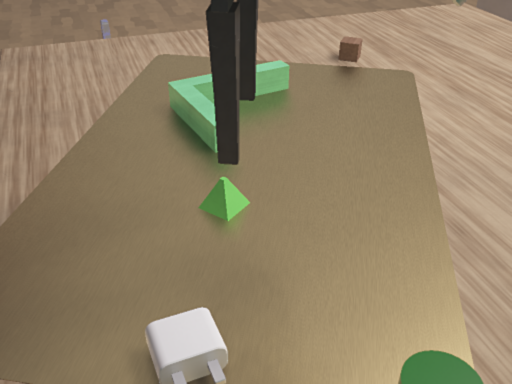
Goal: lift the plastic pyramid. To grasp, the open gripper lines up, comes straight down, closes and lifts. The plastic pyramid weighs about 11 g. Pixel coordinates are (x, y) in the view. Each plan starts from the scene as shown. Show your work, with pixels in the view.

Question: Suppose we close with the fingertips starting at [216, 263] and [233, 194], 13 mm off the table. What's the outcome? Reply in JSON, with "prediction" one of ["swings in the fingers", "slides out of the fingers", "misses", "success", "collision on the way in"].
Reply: Way in: a finger hits the plastic pyramid at [226, 178].
Answer: {"prediction": "collision on the way in"}

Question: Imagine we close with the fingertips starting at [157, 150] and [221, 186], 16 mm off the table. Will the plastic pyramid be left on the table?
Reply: Way in: a finger hits the plastic pyramid at [222, 176].
Answer: Yes.
